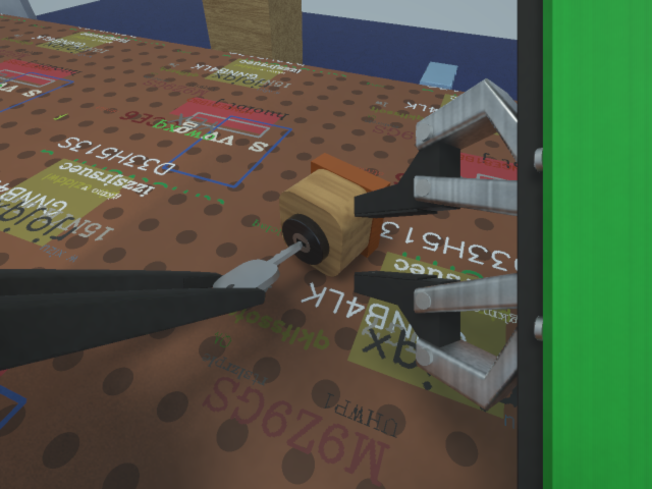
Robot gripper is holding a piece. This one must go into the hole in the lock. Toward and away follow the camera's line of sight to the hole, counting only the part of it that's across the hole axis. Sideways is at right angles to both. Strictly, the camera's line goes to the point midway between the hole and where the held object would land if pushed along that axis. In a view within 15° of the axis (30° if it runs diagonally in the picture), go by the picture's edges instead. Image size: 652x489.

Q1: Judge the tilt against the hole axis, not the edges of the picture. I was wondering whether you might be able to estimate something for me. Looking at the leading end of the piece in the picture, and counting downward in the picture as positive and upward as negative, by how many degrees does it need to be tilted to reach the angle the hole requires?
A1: -4°
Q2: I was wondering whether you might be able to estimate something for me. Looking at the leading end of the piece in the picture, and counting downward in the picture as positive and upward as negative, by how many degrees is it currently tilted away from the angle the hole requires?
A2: +4°
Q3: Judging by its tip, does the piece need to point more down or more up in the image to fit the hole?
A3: up
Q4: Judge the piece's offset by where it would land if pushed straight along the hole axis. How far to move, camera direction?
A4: 3.1 mm away from the camera.
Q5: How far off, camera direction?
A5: 3.1 mm too close to the camera.
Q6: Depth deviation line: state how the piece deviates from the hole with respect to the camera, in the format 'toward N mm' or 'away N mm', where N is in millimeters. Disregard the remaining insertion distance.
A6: toward 3.1 mm
